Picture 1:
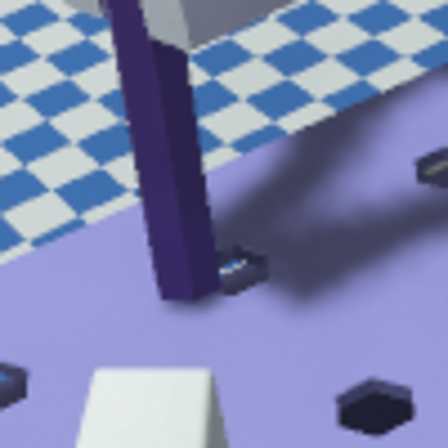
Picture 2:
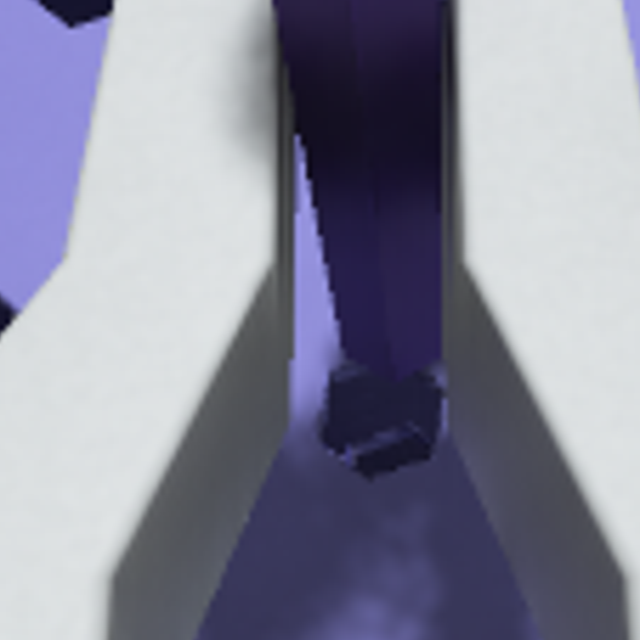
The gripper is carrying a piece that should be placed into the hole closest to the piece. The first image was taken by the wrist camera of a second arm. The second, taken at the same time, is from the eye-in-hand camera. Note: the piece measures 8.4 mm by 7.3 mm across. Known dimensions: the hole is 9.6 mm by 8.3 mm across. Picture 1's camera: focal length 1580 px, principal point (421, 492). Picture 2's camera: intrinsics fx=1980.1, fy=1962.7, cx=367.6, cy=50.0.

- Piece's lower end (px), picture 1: (188, 283)
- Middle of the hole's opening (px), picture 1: (233, 270)
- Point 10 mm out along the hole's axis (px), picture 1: (219, 202)
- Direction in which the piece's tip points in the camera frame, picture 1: [0.04, 0.76, 0.65]
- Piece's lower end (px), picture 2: (394, 326)
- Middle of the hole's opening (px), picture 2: (380, 412)
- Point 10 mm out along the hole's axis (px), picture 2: (367, 361)
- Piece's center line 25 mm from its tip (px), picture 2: (381, 209)
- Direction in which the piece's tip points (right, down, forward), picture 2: [0.04, 0.41, 0.91]
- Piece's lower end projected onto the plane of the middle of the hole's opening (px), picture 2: (395, 332)
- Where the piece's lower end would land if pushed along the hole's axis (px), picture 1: (190, 291)

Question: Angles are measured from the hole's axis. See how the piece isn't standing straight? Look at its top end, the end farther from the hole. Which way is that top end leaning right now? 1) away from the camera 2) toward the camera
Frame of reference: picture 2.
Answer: 2

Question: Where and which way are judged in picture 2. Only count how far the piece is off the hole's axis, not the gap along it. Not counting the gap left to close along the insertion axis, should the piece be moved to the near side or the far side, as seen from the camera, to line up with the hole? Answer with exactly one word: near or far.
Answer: near

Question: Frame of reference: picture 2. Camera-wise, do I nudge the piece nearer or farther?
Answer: nearer

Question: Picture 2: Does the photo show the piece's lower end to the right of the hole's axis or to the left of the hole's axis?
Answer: Right

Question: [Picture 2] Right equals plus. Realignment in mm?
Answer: -2 mm

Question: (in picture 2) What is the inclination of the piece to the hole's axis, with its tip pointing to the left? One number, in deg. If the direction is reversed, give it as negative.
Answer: 2

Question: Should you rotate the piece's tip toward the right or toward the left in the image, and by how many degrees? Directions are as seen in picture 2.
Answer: Toward the right, 2°

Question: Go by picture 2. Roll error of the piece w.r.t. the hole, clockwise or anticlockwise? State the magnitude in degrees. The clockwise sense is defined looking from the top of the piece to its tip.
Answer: 11 deg anticlockwise

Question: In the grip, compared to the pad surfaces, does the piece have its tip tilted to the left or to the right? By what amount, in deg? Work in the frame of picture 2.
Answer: 2 deg right
